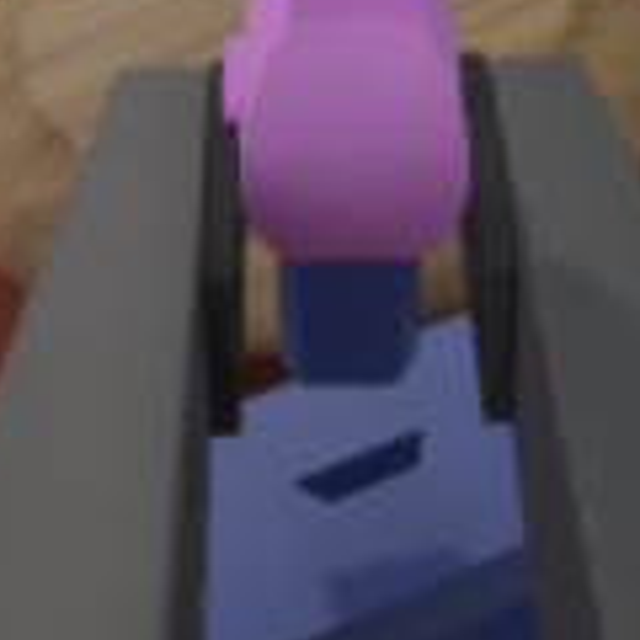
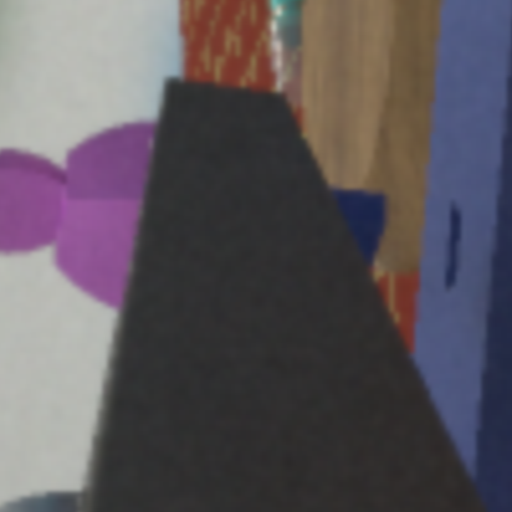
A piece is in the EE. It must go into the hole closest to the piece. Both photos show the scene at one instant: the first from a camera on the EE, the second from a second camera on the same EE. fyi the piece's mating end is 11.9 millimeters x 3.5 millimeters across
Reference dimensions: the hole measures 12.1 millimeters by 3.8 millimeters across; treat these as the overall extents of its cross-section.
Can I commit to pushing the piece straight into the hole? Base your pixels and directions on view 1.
No. Tilt the piece's back end 6 degrees left, pivoting on its tip. Twist it 21 degrees counterclockwise, as seen from its back end. Shift the piece 2 mm to the near side. Then slide it straight in.
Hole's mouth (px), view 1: (365, 469)
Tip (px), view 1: (349, 371)
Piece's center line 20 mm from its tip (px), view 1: (351, 190)
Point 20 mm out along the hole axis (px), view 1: (344, 300)
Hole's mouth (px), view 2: (453, 247)
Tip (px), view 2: (376, 237)
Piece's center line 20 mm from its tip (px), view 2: (224, 222)
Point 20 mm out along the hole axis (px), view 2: (300, 245)
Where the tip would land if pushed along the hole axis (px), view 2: (447, 238)
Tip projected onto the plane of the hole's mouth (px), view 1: (359, 448)

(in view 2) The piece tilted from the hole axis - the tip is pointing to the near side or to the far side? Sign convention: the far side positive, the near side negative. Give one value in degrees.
3

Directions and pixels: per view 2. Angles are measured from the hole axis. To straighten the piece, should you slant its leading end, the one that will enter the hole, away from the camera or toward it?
toward

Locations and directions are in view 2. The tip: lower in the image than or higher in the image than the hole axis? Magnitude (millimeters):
1 mm higher
